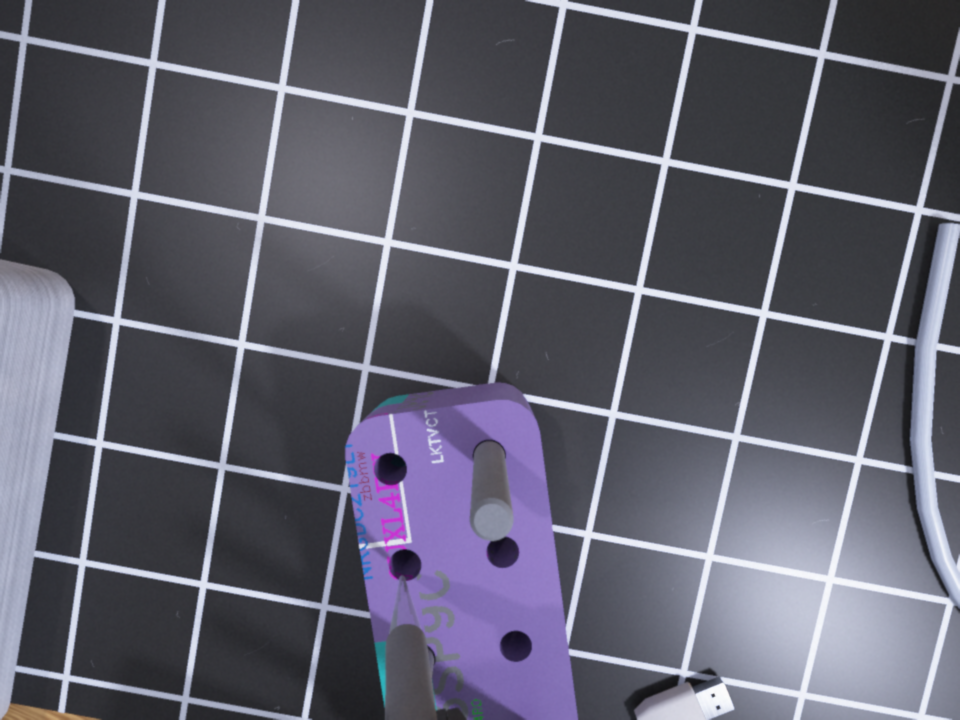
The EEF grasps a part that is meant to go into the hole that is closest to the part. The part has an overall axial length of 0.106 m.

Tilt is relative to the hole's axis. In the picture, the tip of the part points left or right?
left

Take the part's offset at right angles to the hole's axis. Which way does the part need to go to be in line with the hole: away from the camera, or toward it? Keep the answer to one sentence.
It needs to go toward the camera.

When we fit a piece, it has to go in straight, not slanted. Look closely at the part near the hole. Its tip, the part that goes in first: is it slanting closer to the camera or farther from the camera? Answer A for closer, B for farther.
B

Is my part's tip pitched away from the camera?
Yes.
